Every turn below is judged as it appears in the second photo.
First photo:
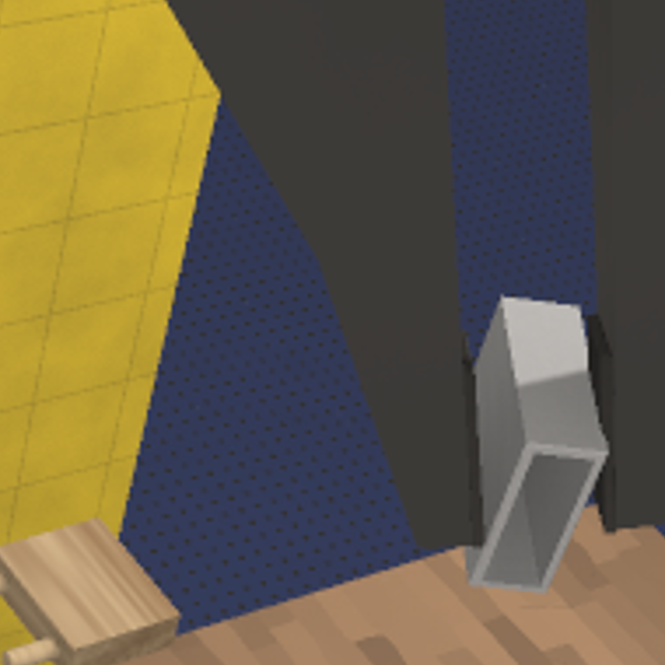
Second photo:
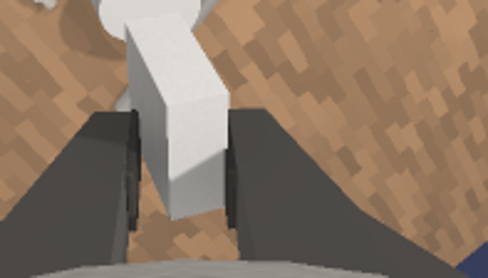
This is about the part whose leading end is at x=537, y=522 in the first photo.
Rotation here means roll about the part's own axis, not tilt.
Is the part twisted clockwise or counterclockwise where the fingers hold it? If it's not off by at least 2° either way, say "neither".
counterclockwise
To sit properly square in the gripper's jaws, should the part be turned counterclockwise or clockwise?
clockwise
